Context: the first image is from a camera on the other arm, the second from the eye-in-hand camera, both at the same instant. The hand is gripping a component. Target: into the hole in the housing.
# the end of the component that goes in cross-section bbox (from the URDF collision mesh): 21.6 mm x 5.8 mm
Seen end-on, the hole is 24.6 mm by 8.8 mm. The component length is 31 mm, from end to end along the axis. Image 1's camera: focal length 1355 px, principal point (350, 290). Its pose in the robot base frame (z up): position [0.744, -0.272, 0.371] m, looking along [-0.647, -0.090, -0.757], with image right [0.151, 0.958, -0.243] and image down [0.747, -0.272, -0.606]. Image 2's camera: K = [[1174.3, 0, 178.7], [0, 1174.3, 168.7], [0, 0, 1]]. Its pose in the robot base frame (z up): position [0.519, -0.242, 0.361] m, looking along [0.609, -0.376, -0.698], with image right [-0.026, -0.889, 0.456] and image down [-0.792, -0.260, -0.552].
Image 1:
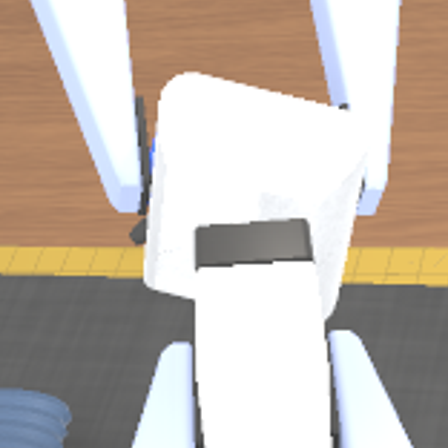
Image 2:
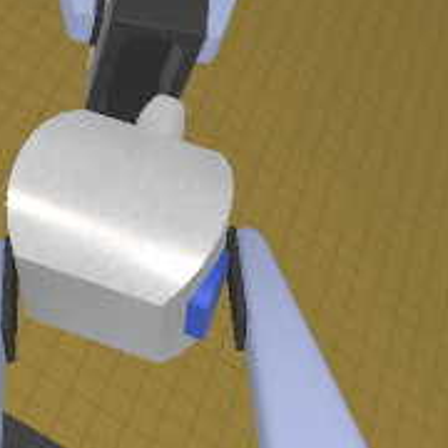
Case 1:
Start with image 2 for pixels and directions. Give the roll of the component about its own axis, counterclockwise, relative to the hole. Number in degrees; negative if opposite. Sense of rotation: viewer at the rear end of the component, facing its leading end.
+11

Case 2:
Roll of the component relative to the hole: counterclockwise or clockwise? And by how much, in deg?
11° counterclockwise

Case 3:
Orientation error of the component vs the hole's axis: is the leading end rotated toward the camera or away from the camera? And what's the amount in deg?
2° away

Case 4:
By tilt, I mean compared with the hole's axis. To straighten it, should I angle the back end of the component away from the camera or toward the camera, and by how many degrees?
Away from the camera, 2 degrees

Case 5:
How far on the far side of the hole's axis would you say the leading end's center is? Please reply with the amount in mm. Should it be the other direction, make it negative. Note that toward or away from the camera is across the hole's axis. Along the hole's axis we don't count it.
+0.5

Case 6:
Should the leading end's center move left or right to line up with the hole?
Left

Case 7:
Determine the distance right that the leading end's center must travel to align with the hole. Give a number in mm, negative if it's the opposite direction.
-4.6

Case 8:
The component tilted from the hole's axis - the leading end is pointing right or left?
Right

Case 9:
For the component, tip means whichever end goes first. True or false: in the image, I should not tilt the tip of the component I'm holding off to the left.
False

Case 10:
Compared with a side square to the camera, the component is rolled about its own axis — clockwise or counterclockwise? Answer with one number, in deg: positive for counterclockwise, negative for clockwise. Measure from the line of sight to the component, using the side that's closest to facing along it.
+10
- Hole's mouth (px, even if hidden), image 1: (258, 316)
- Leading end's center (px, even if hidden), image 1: (219, 280)
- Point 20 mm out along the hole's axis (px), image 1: (251, 223)
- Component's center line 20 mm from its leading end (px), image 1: (256, 195)
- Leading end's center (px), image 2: (168, 129)
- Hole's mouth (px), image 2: (140, 80)
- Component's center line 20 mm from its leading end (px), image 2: (118, 244)
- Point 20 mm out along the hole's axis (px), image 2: (129, 201)
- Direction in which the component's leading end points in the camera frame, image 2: [0.34, -0.81, 0.47]
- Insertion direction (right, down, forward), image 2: [0.06, -0.88, 0.46]
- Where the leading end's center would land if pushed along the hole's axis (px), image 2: (171, 85)
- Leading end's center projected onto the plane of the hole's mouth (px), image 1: (221, 317)
